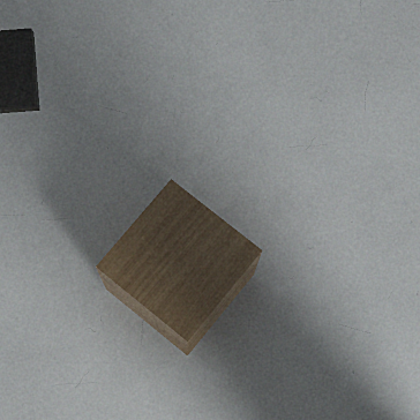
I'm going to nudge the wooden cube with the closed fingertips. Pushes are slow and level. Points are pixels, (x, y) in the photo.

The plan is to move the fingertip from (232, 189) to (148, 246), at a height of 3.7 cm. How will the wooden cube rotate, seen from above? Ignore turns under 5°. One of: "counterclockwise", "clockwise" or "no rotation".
counterclockwise
